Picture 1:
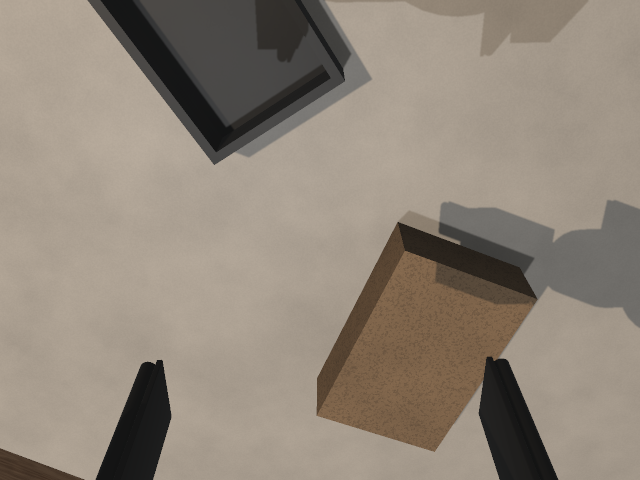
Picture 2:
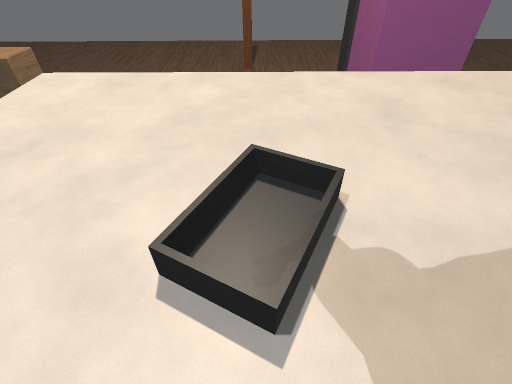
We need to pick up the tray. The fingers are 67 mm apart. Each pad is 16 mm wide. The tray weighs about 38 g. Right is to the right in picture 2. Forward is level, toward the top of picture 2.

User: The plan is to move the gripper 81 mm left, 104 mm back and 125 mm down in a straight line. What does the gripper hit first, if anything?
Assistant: Nothing
